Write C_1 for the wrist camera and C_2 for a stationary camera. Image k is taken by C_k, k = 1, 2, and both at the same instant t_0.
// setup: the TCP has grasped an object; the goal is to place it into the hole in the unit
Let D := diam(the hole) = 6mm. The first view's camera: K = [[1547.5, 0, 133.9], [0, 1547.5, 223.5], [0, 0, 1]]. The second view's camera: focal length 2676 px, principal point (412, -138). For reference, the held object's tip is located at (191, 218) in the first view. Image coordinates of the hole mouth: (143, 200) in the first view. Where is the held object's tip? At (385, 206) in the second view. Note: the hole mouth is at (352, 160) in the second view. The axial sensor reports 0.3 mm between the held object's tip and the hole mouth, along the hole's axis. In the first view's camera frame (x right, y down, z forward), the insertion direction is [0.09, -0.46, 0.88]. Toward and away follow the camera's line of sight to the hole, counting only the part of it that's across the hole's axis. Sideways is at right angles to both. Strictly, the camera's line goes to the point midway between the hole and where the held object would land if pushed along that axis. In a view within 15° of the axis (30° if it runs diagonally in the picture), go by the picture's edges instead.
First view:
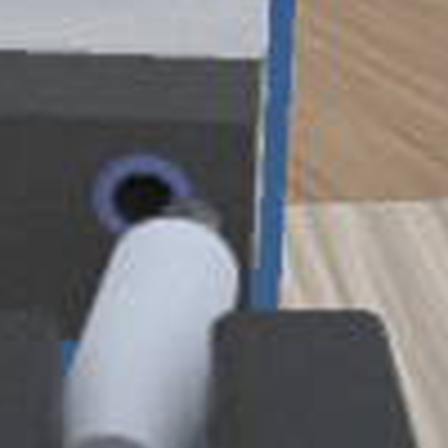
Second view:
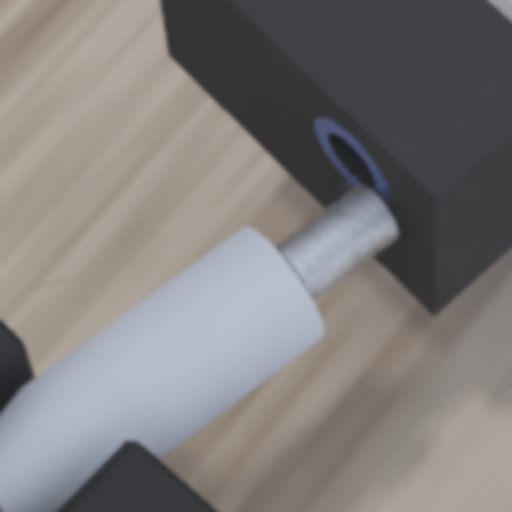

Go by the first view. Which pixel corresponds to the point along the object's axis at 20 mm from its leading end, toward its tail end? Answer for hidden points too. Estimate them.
(158, 328)
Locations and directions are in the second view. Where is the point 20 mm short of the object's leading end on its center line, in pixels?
(195, 346)
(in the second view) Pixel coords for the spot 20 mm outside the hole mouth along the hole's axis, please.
(172, 312)
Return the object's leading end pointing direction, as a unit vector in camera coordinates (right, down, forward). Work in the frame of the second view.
[0.77, -0.53, 0.35]
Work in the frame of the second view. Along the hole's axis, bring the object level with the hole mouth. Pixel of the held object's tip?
(388, 203)
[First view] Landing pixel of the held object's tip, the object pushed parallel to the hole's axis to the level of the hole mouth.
(191, 217)
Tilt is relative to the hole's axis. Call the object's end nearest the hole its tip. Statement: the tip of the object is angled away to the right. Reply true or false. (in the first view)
true
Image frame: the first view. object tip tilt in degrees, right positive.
4
